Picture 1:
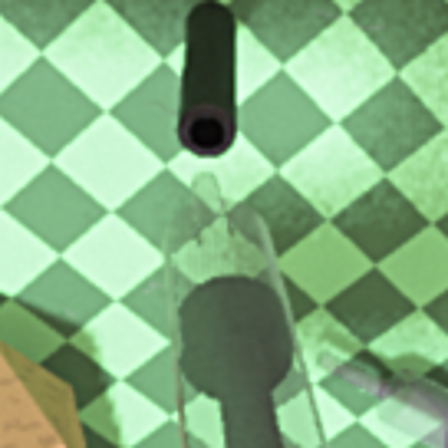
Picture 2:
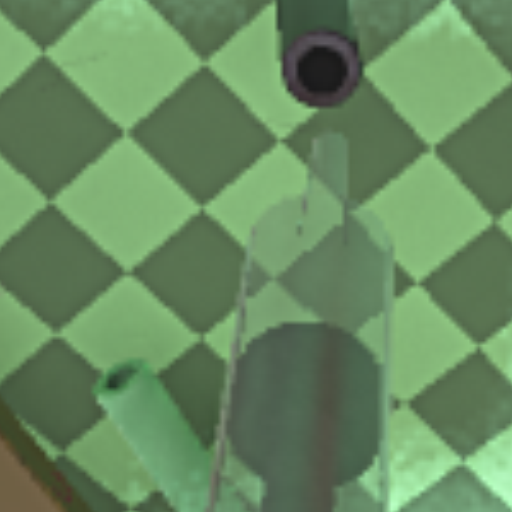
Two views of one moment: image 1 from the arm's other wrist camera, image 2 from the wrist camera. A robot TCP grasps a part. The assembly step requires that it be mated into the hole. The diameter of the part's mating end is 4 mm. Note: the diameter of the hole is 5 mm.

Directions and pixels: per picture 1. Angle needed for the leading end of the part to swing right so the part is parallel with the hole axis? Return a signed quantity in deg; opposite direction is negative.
5
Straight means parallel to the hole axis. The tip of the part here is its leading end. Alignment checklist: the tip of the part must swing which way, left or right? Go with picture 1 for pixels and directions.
right
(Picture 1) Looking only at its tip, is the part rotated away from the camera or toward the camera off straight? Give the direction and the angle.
Away from the camera, 7°
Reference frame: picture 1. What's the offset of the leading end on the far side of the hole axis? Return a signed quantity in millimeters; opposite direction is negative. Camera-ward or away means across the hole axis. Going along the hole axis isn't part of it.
-1.4
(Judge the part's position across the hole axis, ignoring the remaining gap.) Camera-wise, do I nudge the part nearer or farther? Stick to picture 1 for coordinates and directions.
farther
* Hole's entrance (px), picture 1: (207,133)
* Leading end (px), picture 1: (204,183)
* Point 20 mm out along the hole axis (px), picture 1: (204,211)
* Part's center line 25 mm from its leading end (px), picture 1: (222,277)
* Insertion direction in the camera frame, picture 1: [-0.10, -0.64, 0.76]
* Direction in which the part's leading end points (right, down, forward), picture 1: [-0.20, -0.54, 0.82]
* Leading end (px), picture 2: (330,147)
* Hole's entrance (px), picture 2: (322,70)
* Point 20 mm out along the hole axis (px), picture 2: (334,151)
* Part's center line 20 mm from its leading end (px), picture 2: (319,270)
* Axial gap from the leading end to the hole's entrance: 15.7 mm
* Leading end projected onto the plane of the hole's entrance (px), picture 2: (321,84)
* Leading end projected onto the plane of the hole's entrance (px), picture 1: (207,124)
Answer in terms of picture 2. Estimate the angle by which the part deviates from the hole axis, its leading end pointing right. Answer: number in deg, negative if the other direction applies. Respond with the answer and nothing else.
7
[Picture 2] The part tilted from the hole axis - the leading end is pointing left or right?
Right
